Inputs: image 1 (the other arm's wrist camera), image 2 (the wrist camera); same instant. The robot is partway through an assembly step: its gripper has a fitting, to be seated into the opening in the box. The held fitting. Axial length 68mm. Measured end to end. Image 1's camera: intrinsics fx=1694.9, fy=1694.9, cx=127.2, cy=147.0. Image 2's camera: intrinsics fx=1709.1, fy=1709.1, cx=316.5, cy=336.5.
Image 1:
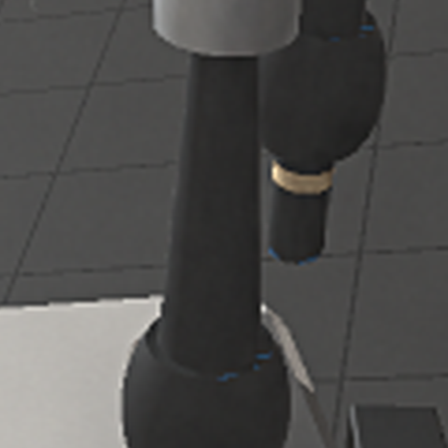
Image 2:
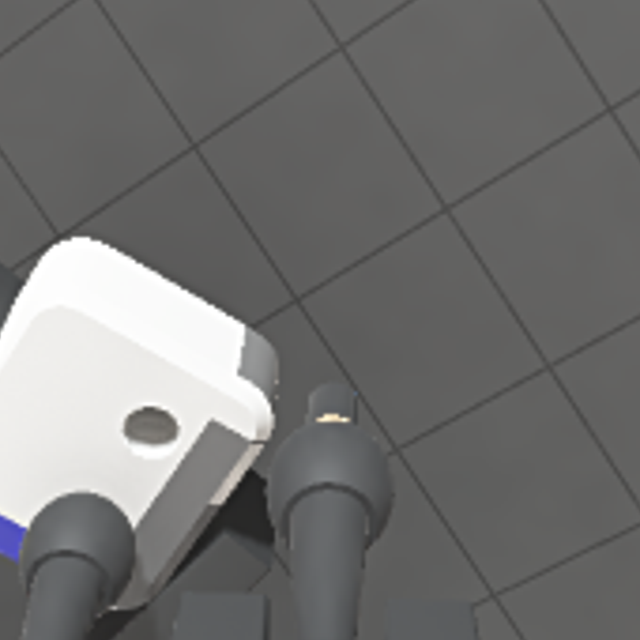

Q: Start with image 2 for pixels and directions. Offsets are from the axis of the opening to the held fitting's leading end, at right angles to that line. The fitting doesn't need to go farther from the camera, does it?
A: Yes, it does.
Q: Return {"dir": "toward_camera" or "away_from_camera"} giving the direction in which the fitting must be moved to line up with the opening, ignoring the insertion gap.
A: {"dir": "away_from_camera"}
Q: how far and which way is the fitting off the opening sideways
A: 22.3 mm right
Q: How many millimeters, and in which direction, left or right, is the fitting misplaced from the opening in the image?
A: 22.3 mm, right
